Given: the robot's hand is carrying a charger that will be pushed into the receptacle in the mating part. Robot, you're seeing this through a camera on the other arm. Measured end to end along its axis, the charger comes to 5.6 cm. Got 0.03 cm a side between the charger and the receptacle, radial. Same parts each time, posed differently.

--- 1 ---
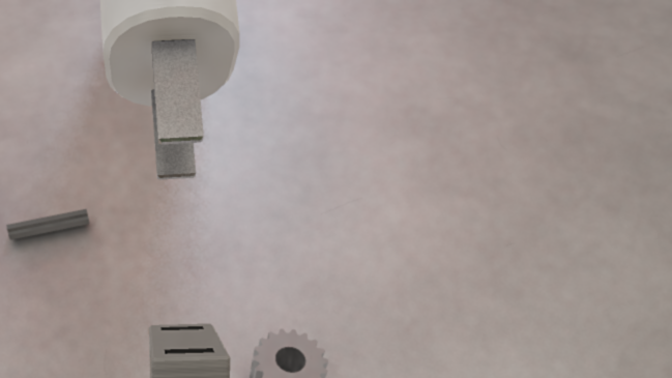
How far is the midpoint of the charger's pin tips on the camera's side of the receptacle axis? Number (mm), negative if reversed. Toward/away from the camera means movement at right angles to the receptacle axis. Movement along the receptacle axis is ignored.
-4.4

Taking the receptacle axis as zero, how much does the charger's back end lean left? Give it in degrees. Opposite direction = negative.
4

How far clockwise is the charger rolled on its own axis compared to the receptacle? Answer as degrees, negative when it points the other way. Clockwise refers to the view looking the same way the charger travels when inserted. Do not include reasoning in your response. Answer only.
0

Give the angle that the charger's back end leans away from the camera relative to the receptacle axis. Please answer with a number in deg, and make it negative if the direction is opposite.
22

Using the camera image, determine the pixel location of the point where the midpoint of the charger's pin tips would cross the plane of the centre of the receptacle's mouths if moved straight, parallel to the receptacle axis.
[180, 331]

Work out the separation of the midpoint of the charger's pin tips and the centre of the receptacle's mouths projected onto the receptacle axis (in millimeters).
26.6 mm

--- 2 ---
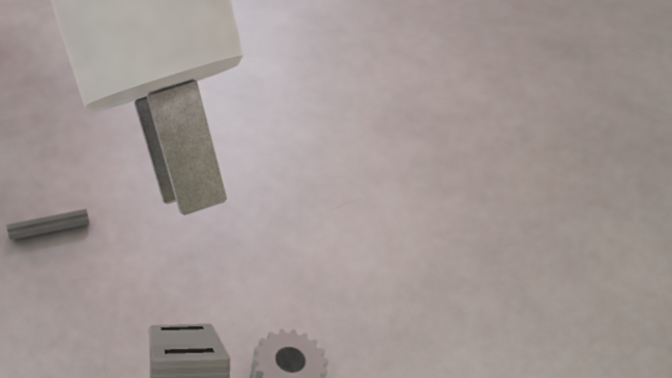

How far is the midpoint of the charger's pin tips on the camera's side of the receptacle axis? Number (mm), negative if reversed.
1.7

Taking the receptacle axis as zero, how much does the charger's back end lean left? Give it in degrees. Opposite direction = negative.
15

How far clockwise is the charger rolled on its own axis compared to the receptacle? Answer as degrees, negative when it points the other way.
-7

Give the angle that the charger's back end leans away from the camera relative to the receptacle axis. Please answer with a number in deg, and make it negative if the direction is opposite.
-8

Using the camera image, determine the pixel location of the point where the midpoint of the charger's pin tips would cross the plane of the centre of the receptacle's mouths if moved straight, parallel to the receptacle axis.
[193, 341]

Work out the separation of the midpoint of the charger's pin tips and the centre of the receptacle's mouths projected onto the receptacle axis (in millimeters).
20.5 mm

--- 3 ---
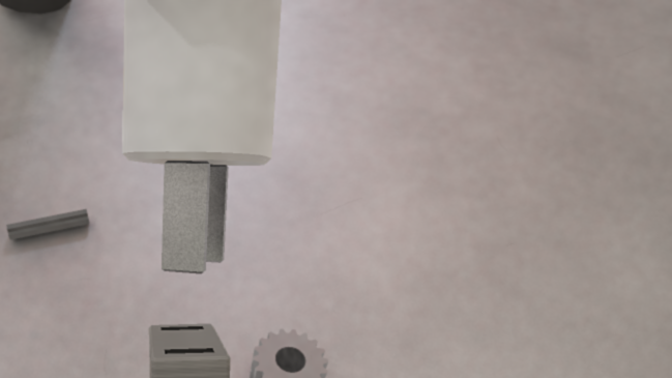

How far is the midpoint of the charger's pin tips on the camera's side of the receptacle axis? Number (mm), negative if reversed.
-4.0

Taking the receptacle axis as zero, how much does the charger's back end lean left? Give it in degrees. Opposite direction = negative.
-3

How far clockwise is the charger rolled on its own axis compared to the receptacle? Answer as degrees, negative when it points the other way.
21

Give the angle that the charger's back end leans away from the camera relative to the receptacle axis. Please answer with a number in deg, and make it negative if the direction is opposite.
0

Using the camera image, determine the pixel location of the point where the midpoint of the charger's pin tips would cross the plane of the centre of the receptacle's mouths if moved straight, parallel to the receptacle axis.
[195, 332]

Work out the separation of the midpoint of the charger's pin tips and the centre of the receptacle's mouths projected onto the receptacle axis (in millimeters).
10.6 mm

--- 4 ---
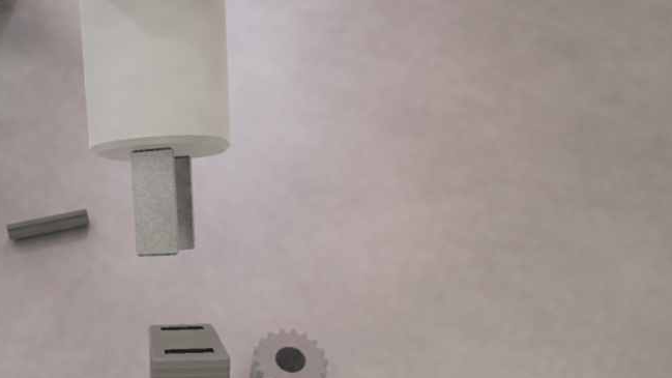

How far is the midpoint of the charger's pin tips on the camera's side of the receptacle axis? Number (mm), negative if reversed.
-7.7

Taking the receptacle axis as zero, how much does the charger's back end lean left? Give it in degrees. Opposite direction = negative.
2

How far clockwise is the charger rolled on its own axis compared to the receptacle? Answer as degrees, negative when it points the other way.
17

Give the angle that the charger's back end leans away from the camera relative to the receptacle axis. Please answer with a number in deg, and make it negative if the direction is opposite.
3

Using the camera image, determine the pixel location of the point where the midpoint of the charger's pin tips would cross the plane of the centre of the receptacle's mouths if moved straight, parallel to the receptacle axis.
[169, 326]

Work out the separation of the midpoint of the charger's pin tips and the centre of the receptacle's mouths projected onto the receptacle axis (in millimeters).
12.3 mm

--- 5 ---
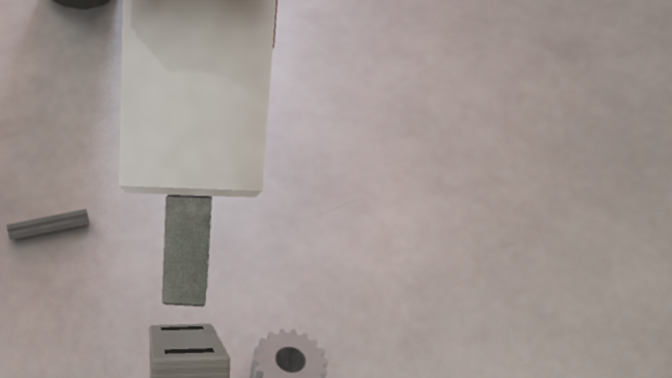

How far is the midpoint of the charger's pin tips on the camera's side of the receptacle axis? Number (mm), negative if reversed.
-3.1

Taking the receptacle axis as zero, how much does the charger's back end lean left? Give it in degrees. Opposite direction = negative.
-3

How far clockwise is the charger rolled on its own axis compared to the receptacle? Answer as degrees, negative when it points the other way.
8

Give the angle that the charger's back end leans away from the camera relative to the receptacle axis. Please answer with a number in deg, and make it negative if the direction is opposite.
0

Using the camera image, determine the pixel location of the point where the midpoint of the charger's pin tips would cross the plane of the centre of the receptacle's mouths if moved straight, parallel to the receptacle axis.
[186, 333]

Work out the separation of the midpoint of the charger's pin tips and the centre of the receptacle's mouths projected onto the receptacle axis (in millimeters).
5.9 mm

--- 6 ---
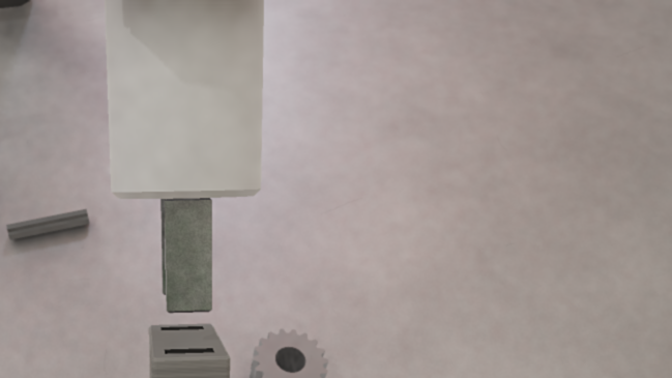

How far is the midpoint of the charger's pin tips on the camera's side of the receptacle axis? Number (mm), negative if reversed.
0.0

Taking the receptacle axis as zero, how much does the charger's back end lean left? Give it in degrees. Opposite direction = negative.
0

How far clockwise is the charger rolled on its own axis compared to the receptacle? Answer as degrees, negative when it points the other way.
0

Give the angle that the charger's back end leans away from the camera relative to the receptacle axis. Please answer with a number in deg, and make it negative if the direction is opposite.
0

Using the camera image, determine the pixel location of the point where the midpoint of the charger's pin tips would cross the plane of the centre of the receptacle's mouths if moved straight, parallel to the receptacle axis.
[185, 338]

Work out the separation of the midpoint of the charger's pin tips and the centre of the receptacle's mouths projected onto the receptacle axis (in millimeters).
5.7 mm

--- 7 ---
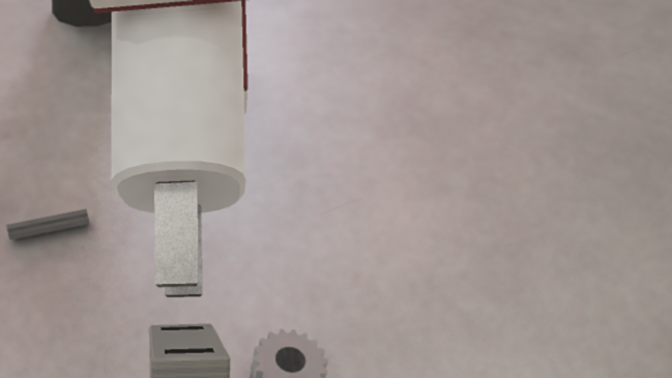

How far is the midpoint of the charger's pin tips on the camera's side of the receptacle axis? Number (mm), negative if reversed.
-3.4

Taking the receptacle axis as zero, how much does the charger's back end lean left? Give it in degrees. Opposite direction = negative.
0

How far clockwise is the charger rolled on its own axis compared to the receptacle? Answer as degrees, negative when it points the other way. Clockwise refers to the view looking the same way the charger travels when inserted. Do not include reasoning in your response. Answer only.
9

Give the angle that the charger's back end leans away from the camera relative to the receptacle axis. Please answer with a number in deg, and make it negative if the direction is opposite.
18

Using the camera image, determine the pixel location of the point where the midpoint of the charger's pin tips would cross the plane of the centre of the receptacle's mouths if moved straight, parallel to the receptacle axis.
[181, 333]

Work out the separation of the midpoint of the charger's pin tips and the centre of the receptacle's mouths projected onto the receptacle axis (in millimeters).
6.6 mm

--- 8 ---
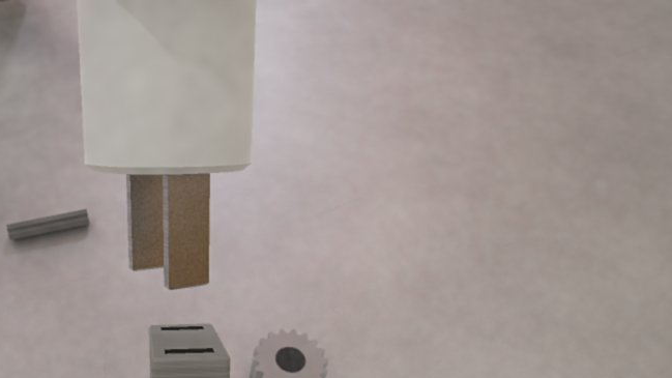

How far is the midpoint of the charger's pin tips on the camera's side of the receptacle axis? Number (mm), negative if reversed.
0.2

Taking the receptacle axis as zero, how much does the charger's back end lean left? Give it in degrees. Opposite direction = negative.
0

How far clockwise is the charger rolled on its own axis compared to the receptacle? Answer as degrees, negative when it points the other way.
-23

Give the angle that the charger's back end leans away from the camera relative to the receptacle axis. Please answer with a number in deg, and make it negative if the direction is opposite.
-5

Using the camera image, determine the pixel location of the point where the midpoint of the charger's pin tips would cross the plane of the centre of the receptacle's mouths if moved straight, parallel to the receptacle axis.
[167, 339]

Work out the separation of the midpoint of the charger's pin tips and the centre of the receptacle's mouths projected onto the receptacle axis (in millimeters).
9.6 mm
